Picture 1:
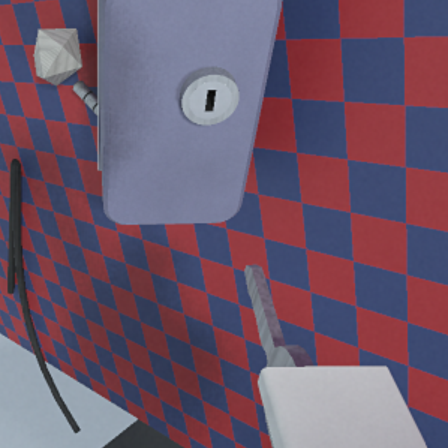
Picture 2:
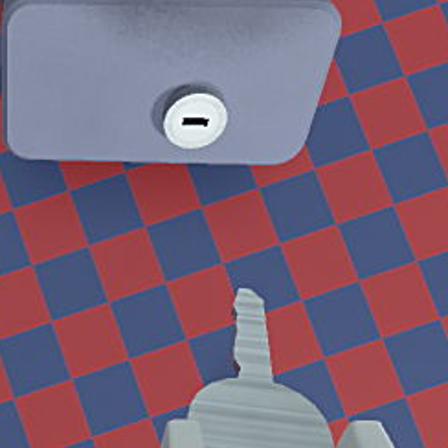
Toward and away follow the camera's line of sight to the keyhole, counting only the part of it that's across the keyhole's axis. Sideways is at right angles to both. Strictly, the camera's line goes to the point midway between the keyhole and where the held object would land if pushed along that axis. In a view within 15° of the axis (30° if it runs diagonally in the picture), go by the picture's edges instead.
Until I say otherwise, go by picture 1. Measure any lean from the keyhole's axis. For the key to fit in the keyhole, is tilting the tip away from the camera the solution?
Yes
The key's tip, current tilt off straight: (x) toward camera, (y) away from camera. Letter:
x
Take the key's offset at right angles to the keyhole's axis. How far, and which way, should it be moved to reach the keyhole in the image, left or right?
0.9 mm right
